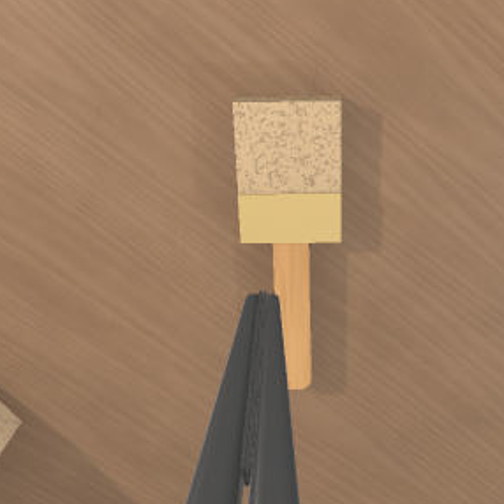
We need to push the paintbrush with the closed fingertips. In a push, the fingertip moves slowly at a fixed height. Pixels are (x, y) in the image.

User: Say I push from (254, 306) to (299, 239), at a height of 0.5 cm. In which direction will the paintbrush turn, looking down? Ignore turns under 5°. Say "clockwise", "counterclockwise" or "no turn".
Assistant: counterclockwise
